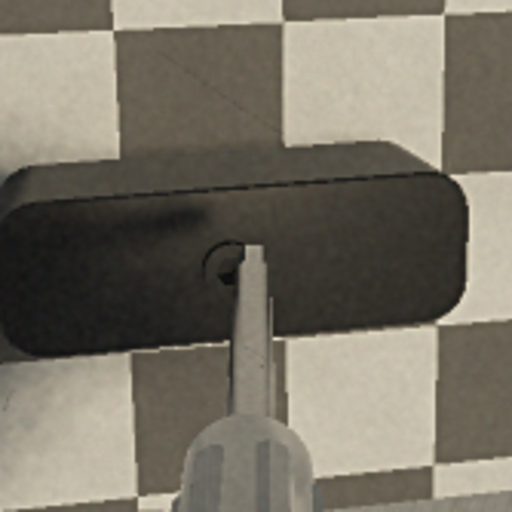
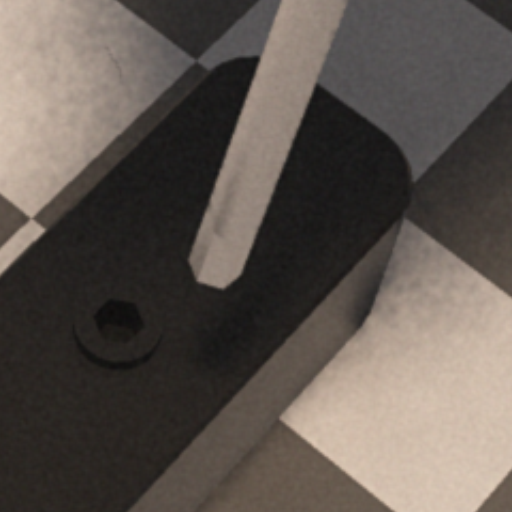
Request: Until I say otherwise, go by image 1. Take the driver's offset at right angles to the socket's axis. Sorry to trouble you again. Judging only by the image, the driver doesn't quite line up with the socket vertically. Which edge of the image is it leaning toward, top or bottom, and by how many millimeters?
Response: Top, 12 mm
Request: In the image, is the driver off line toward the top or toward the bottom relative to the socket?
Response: Toward the top
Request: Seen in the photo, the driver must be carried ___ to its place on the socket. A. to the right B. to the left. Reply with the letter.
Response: A
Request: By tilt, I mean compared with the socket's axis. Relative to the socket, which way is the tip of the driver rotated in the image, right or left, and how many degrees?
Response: Right, 12 degrees
